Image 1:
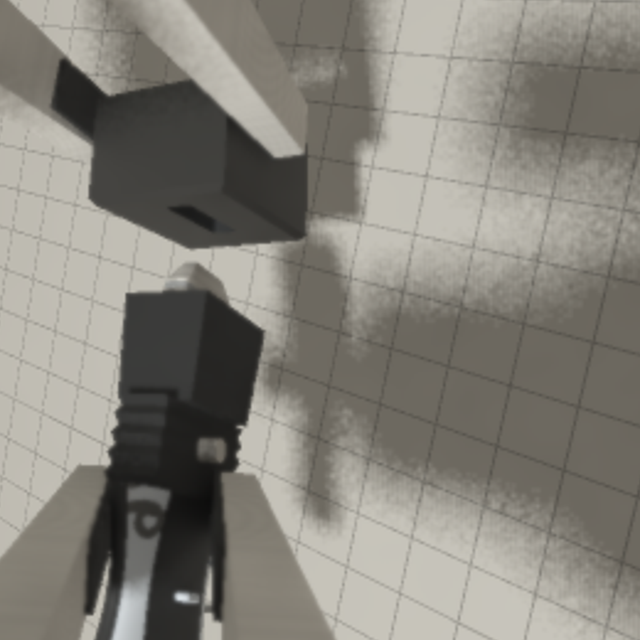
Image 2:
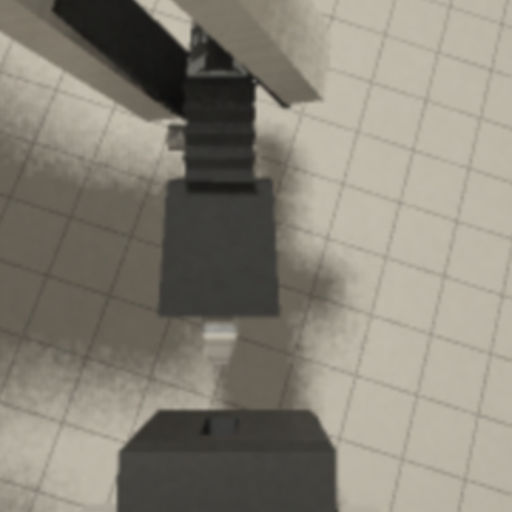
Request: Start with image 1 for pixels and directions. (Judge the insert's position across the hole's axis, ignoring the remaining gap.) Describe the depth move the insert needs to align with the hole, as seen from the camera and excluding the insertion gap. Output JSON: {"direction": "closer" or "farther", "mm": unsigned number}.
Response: {"direction": "closer", "mm": 1.6}
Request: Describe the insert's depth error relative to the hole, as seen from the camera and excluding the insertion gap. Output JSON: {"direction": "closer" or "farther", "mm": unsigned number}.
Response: {"direction": "farther", "mm": 1.6}
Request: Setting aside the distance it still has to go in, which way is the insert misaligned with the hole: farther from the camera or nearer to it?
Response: Farther
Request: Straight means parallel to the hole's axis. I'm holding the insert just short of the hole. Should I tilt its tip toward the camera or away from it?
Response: Toward the camera.
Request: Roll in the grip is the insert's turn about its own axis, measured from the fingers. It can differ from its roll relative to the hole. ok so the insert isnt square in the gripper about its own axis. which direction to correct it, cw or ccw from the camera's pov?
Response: cw
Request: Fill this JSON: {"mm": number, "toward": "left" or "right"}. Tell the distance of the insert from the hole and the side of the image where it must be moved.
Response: {"mm": 0.8, "toward": "left"}
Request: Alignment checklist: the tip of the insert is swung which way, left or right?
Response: right
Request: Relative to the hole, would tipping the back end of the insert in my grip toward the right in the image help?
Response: Yes
